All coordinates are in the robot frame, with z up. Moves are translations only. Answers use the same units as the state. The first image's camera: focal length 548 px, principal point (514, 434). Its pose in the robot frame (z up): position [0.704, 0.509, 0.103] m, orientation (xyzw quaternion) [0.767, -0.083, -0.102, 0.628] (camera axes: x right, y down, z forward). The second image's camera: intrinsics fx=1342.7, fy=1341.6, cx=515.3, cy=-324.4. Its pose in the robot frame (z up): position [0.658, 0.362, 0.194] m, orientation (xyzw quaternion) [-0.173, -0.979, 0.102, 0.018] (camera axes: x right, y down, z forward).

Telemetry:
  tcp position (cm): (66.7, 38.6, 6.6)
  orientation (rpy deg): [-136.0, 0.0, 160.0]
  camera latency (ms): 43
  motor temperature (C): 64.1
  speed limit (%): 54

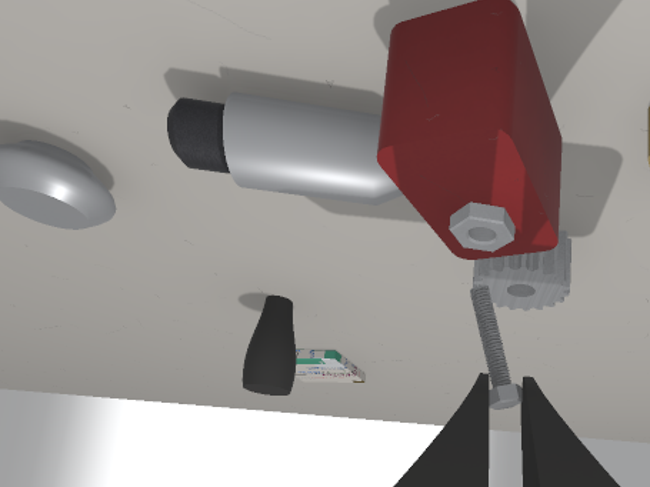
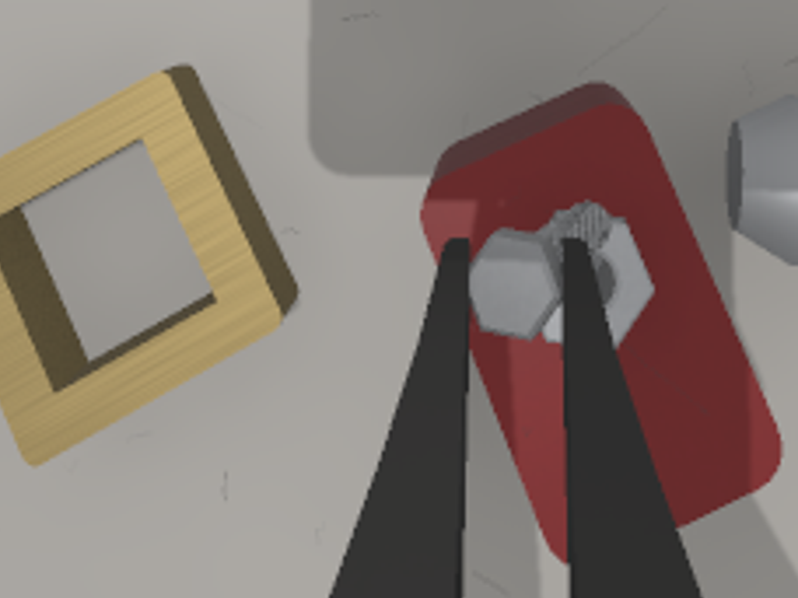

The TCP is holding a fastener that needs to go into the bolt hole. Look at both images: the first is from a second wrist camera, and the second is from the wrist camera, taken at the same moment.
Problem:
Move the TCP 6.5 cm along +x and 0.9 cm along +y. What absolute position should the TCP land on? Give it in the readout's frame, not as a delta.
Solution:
(73.2, 39.5, 6.6)
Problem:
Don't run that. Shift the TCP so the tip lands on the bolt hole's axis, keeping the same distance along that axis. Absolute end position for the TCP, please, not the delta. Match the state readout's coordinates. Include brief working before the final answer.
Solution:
Now at (66.7, 38.6, 6.6)
Move by (0.3, 0.7, 0.0)
x: 66.7 + 0.3 = 67.0
y: 38.6 + 0.7 = 39.3
z: 6.6 + 0.0 = 6.6
Answer: (67.0, 39.3, 6.6)
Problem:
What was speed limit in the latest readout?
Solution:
54%
